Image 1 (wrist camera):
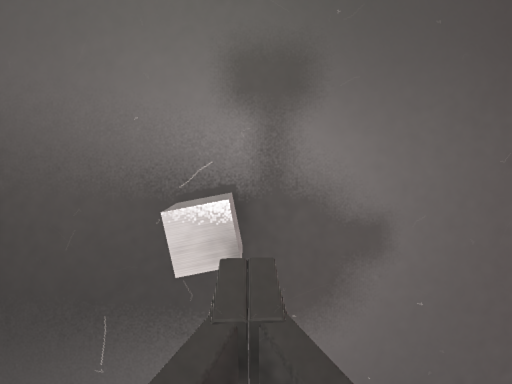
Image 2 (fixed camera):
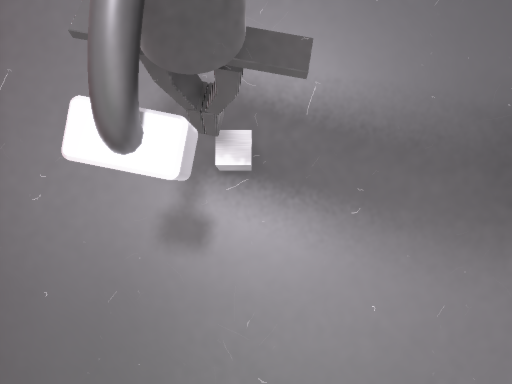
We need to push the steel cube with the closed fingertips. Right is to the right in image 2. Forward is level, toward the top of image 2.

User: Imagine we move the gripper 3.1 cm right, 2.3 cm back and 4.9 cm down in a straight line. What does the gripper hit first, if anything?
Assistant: The steel cube
